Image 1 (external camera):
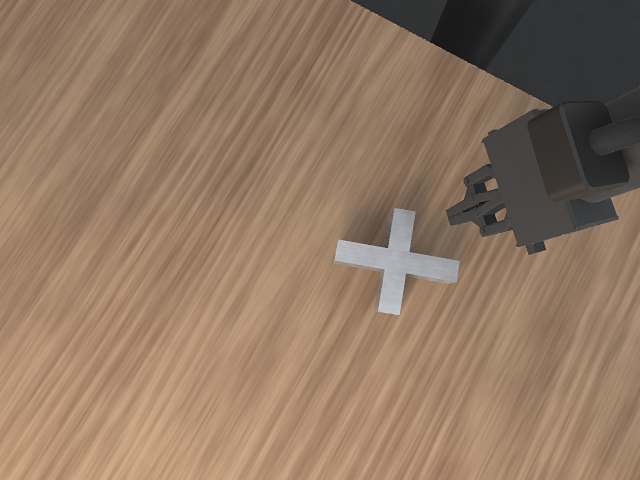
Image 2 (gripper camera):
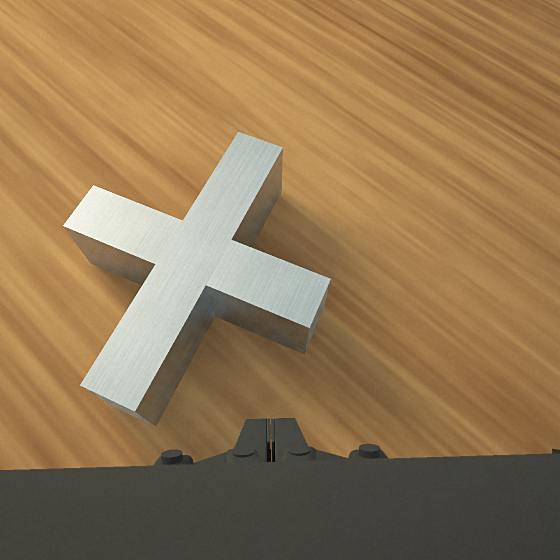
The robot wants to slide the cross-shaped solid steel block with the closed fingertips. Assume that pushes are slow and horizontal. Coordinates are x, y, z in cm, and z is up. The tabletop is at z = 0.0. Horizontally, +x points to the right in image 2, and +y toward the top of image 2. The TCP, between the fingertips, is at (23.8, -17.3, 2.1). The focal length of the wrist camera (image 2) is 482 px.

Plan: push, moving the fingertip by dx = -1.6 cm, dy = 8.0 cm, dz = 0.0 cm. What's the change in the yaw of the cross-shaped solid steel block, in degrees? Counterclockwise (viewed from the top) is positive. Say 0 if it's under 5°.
41

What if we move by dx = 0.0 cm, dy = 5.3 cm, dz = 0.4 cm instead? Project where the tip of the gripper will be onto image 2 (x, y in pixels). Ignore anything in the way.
(272, 267)
